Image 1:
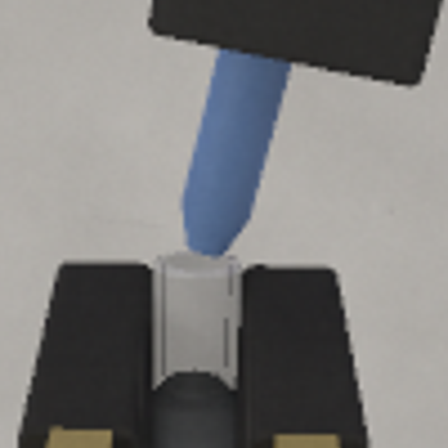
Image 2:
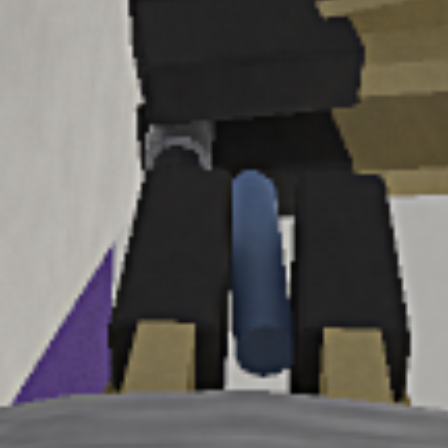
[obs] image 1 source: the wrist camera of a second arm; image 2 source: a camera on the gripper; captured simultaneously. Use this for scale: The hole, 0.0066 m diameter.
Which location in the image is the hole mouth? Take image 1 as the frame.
(197, 261)
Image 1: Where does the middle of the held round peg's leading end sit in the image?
(205, 249)
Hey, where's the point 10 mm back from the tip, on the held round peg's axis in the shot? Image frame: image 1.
(233, 141)
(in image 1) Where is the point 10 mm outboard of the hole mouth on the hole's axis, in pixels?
(199, 161)
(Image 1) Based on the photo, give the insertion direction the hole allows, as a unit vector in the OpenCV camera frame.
[-0.02, 0.94, 0.35]
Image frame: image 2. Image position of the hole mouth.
(177, 164)
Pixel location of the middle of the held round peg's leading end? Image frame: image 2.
(250, 181)
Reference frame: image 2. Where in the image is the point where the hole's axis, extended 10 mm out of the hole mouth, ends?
(171, 213)
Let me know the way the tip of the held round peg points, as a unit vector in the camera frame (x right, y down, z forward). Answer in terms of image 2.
[-0.02, -0.51, 0.86]
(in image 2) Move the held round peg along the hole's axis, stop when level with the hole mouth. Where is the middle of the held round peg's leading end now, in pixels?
(250, 162)
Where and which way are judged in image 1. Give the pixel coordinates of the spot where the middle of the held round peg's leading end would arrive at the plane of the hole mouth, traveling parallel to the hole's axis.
(204, 291)
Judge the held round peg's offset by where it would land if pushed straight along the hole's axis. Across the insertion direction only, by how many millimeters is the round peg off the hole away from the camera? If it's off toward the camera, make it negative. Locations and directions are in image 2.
-1.4 mm
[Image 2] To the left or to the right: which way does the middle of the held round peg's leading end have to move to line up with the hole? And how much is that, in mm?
left, 9.9 mm
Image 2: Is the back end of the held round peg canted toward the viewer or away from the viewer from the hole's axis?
toward
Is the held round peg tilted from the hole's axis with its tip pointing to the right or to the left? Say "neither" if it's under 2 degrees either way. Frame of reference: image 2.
left
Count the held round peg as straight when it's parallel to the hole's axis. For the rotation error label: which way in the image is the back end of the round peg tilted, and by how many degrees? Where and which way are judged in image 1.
Right, 12°
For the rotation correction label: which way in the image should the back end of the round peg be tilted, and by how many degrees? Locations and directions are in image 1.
Left, 12°
